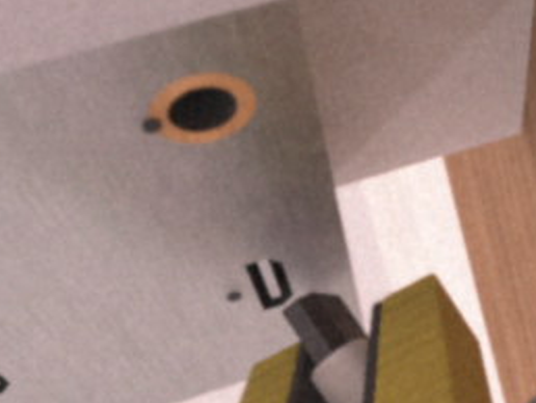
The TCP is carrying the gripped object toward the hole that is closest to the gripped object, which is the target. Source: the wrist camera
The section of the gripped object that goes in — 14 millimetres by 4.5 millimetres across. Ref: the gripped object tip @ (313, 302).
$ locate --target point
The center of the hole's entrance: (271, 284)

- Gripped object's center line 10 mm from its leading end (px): (354, 361)
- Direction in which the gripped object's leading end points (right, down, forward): [-0.58, -0.77, 0.26]
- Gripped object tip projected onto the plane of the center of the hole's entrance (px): (306, 280)
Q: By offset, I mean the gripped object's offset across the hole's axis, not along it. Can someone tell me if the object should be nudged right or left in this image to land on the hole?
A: It should be nudged left.
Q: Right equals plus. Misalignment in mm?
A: 4.8 mm
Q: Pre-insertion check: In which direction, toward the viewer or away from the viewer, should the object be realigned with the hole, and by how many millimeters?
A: Toward the viewer, 1.9 mm
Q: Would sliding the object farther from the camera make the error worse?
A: Yes
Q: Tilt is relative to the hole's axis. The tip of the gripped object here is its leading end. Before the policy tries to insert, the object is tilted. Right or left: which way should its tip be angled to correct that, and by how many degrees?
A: Right, 17 degrees
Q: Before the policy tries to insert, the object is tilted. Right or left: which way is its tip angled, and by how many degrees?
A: Left, 17 degrees
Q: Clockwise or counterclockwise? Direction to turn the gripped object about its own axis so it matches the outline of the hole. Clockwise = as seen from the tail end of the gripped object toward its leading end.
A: Clockwise
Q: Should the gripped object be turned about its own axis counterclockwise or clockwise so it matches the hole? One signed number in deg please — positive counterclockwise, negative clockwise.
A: -22
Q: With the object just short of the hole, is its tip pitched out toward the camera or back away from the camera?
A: Out toward the camera
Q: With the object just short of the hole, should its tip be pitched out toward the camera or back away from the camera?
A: Back away from the camera
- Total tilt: 21°
